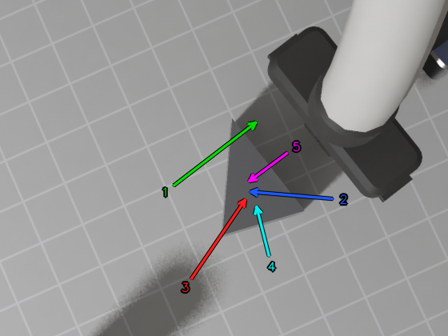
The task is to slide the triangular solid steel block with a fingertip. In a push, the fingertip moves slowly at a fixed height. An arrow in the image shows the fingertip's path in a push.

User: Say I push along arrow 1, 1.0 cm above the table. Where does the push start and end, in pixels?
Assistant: From (174, 185) to (255, 122)

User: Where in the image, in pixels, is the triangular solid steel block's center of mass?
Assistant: (251, 190)

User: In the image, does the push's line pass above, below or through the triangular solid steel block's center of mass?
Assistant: Above it

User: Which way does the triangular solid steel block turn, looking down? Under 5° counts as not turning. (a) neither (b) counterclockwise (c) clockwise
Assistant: c
